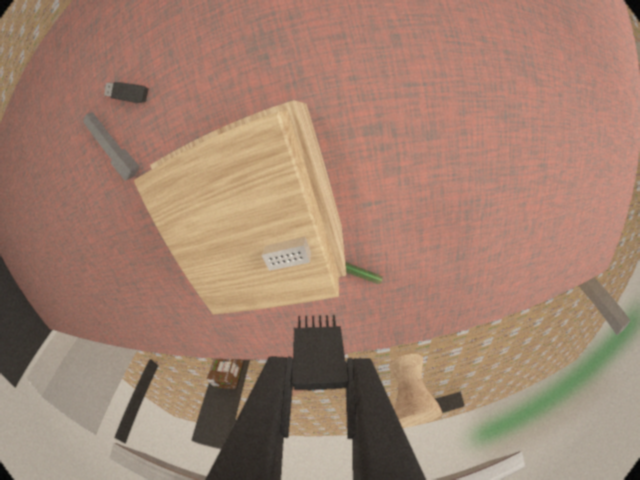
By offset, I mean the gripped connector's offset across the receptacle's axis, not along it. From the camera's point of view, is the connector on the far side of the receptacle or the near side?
The far side

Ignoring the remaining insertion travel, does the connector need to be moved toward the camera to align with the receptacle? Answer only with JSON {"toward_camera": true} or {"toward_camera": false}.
{"toward_camera": true}

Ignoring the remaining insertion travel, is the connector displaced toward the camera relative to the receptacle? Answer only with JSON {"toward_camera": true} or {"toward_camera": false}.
{"toward_camera": false}

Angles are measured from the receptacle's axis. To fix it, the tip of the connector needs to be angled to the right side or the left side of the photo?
It needs to be angled to the right side.

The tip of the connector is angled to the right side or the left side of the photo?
It is angled to the left side.

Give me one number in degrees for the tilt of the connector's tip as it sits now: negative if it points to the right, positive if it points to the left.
+5°

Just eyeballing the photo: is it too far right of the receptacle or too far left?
It's too far right.

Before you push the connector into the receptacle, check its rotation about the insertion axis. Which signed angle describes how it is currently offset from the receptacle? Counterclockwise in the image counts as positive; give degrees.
-16°
